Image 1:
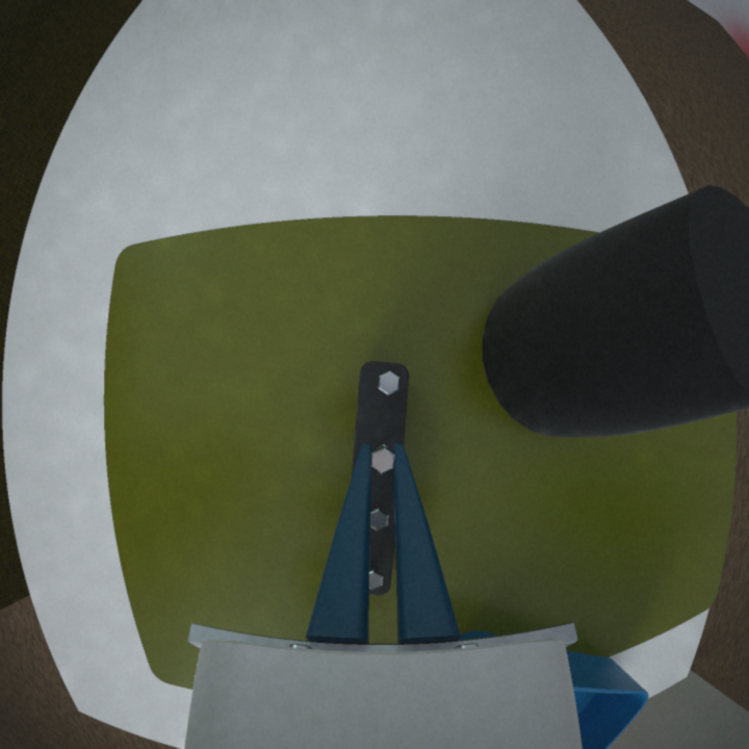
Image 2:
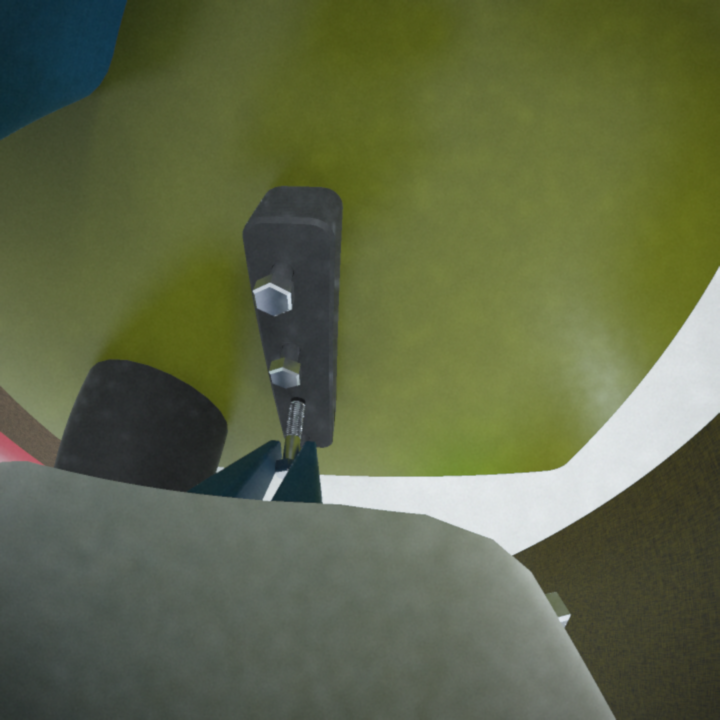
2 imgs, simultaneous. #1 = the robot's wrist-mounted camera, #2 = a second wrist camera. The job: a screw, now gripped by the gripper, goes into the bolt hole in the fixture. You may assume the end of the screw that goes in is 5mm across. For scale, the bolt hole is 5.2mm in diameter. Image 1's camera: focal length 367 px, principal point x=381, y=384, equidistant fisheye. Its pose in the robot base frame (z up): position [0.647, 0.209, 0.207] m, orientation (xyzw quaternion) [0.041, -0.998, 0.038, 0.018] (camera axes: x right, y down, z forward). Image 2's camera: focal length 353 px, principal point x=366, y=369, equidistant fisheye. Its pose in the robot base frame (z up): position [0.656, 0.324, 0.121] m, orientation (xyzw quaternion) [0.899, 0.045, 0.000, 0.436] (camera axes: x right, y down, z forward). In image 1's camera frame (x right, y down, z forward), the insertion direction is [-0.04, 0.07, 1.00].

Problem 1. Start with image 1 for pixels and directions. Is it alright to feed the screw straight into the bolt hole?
No. Swing the screw's back end 2.2° right and 2.2° up in the image, pivoting on its tip. Then slide it straight in.
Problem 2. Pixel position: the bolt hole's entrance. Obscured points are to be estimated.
x=382, y=450
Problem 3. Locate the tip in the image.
x=382, y=450
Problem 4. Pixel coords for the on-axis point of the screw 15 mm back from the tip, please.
x=382, y=456
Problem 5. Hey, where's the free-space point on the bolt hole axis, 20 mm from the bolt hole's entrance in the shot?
x=384, y=456
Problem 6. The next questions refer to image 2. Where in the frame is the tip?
x=297, y=404
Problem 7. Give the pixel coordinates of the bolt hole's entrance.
x=298, y=401
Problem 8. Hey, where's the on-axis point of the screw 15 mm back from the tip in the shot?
x=292, y=444
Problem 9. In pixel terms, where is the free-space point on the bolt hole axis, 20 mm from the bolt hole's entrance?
x=289, y=455
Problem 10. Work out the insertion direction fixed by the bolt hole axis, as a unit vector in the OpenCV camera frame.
[0.04, -0.78, 0.62]
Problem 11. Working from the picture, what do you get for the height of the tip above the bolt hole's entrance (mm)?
1.4
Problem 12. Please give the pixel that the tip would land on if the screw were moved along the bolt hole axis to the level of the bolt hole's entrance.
x=298, y=401
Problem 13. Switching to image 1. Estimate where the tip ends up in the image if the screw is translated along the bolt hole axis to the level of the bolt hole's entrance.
x=382, y=449
